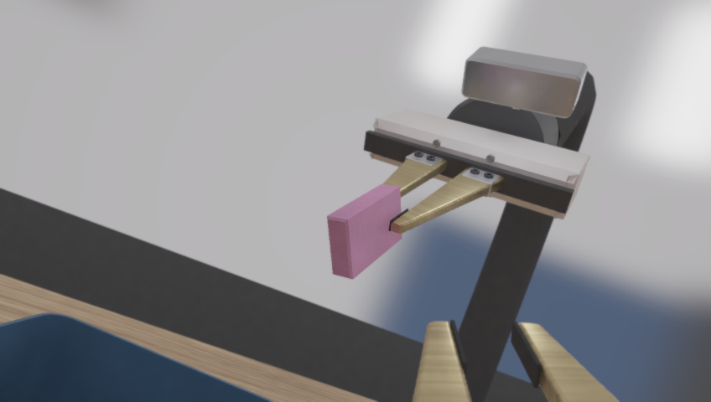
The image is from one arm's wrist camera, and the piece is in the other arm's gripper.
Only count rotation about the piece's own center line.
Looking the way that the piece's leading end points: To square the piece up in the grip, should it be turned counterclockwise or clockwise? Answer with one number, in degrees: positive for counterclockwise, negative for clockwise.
11.8
